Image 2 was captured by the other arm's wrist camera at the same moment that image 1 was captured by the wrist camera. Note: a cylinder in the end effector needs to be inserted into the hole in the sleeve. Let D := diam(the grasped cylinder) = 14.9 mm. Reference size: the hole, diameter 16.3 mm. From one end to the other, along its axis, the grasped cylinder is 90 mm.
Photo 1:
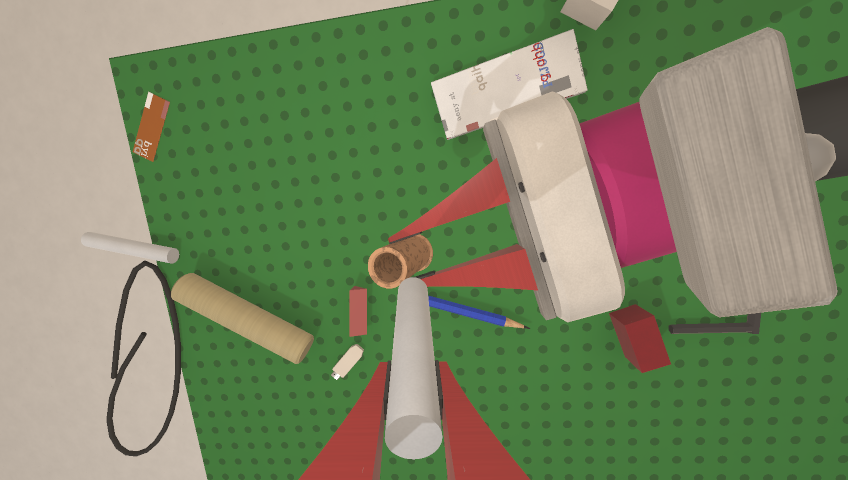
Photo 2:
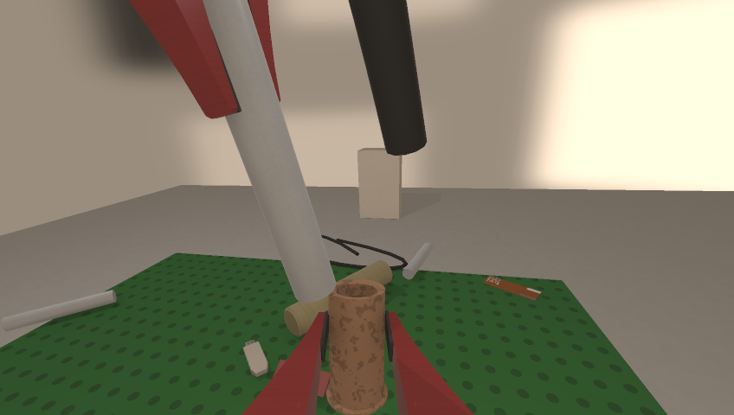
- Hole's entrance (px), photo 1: [387, 268]
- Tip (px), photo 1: [412, 290]
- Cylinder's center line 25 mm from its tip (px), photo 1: [413, 315]
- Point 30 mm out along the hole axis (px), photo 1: [360, 283]
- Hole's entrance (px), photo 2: [356, 288]
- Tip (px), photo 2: [315, 288]
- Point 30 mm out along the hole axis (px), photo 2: [356, 212]
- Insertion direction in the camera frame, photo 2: [0.00, 0.99, 0.14]
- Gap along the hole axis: 0.4 cm
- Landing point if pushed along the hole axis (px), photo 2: [315, 300]
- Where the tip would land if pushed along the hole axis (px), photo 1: [415, 288]

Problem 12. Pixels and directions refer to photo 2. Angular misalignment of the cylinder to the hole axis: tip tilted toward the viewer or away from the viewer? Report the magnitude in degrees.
14 deg away

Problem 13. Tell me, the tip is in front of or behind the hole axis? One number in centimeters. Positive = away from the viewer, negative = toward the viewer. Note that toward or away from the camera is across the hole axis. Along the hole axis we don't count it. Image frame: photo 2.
-1.1

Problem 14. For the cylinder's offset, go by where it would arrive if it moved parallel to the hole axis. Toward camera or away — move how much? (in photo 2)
11 mm away from the camera.

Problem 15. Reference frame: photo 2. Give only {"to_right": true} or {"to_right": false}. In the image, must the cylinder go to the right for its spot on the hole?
{"to_right": true}

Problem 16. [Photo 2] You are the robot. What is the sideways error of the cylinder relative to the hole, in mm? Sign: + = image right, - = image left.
-15 mm

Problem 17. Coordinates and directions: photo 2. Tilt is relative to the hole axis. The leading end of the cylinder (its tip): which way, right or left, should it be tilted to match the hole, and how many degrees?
Left, 14°

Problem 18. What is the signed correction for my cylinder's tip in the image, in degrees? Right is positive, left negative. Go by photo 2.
-14°

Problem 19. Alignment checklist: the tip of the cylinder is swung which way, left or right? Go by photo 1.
left

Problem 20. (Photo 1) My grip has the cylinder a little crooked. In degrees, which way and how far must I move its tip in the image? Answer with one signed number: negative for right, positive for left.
-19°
